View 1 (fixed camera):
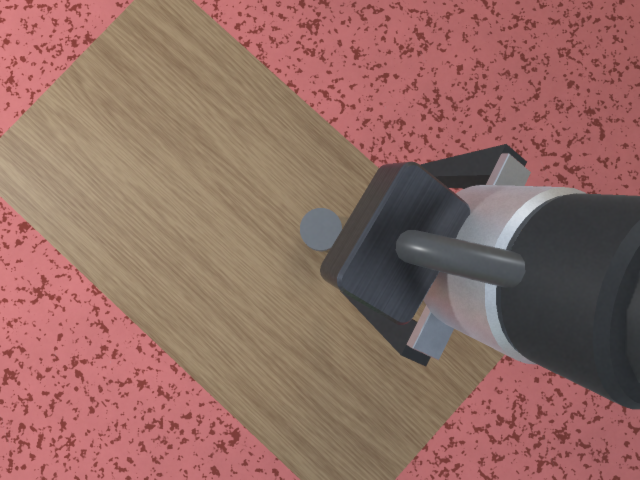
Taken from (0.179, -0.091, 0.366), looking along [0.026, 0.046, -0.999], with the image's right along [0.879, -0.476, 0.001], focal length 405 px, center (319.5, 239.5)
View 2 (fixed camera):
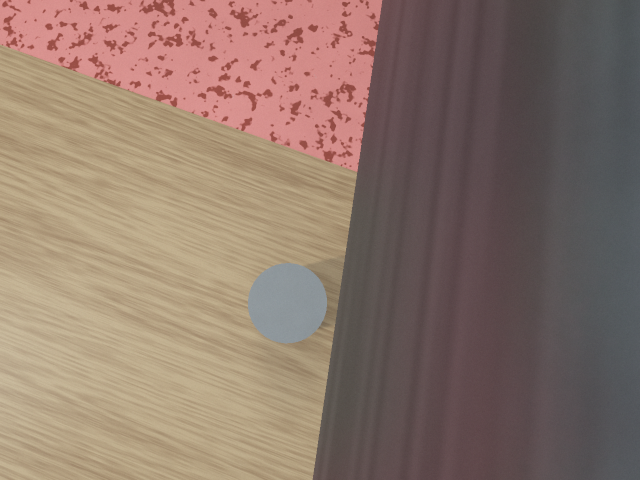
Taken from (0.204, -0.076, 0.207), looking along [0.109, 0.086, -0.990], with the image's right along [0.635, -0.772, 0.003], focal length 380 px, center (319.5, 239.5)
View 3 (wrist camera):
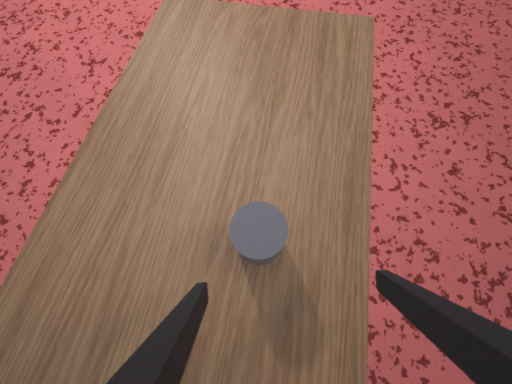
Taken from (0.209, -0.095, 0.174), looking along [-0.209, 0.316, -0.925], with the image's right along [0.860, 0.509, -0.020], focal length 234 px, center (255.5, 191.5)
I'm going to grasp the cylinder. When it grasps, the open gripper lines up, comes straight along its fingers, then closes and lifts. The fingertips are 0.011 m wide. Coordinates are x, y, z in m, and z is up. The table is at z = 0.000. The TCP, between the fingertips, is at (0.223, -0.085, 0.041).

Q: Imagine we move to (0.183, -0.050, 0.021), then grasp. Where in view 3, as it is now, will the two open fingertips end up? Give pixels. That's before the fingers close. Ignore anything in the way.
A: (196, 210) and (325, 201)

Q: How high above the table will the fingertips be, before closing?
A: 0.021 m

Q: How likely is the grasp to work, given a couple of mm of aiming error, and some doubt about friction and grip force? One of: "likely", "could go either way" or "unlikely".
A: could go either way

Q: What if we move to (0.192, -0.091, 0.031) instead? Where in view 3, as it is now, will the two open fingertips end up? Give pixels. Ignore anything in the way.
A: (162, 270) and (313, 259)
